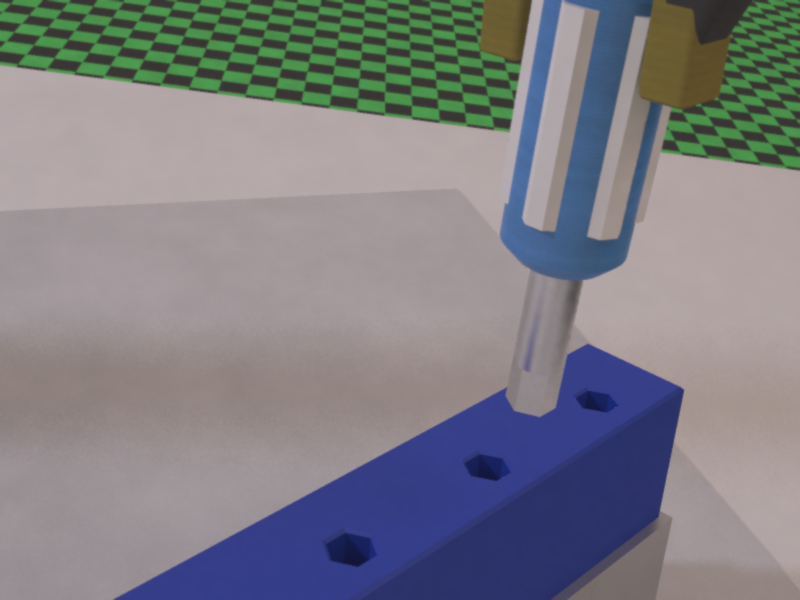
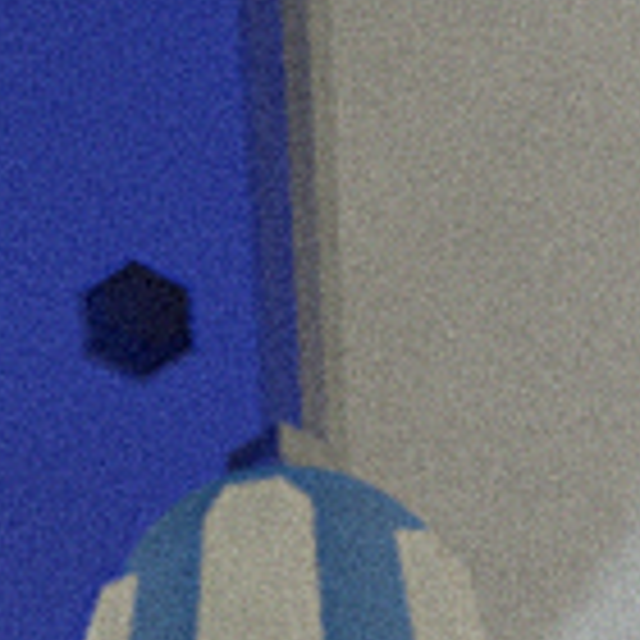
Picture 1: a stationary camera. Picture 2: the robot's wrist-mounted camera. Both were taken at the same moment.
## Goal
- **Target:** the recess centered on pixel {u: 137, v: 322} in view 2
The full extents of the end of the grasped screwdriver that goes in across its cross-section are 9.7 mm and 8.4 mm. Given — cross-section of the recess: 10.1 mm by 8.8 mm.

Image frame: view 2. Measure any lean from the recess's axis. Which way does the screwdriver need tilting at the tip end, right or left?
Right

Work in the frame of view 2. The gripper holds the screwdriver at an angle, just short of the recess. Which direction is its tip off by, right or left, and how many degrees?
Left, 4 degrees

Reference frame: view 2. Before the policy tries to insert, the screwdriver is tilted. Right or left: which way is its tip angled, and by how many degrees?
Left, 4 degrees

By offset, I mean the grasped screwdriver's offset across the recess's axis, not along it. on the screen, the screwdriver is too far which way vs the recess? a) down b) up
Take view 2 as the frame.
a

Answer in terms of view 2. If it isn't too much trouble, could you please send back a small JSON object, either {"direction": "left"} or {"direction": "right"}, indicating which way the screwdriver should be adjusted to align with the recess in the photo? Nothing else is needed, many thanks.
{"direction": "left"}

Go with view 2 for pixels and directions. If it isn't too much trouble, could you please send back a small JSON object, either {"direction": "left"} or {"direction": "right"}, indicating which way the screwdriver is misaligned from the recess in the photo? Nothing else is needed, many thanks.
{"direction": "right"}
